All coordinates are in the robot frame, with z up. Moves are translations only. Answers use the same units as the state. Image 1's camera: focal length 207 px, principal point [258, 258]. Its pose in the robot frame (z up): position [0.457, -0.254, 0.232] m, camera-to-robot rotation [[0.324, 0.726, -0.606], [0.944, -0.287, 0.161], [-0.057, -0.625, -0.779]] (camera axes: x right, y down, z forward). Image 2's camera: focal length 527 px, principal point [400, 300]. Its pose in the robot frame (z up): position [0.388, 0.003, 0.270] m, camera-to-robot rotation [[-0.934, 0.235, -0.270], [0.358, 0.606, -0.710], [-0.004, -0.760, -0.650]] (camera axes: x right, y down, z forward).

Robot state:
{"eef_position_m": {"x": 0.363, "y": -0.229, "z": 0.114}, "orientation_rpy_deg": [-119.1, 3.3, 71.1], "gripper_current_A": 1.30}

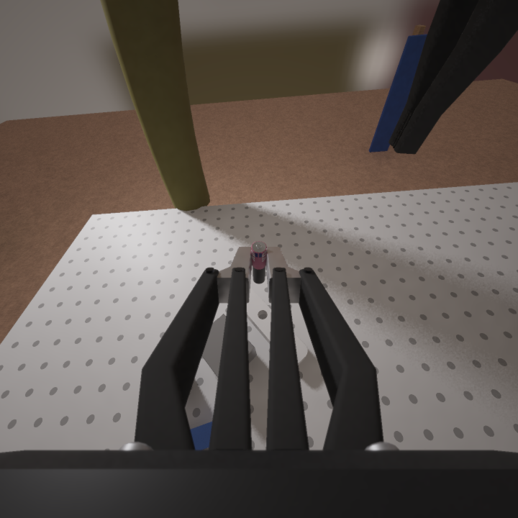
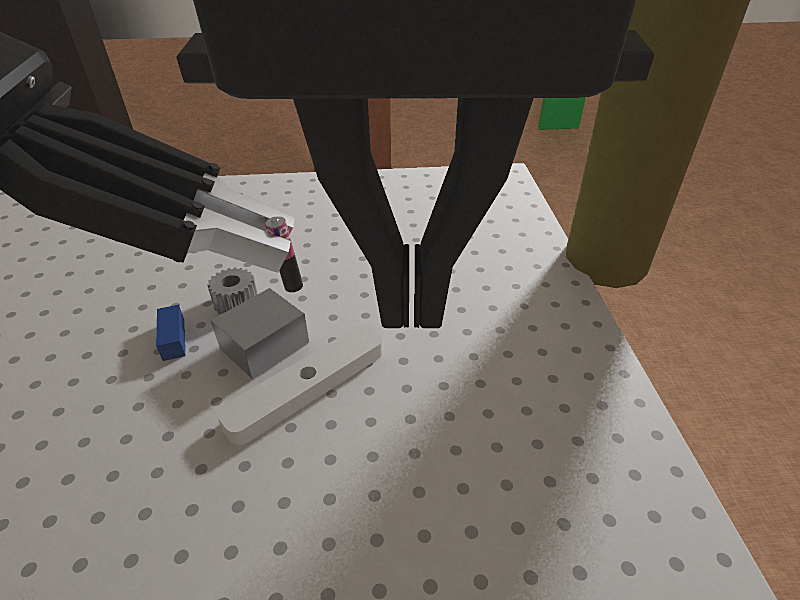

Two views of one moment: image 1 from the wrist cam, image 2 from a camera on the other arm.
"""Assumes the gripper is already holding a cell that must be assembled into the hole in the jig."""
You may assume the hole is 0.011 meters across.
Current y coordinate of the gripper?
-0.229

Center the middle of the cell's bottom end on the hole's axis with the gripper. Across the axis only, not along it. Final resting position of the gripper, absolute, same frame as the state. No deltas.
{"x": 0.364, "y": -0.229, "z": 0.114}
